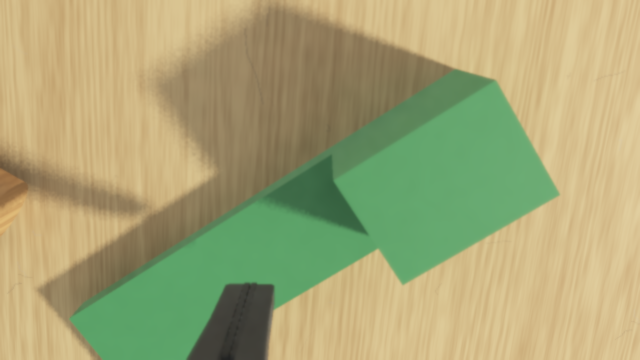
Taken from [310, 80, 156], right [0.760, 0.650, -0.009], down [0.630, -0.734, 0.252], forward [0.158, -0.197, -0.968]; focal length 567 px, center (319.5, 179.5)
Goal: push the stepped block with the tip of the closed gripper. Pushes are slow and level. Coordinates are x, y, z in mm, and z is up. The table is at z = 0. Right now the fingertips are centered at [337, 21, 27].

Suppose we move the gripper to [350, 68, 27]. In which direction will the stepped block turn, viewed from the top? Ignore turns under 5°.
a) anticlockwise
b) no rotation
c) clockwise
b
